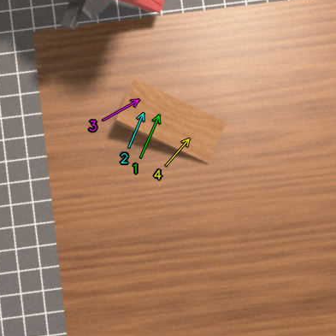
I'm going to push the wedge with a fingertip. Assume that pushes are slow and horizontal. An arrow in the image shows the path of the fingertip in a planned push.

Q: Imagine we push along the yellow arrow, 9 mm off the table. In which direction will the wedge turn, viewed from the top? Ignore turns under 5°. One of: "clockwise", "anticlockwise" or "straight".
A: anticlockwise
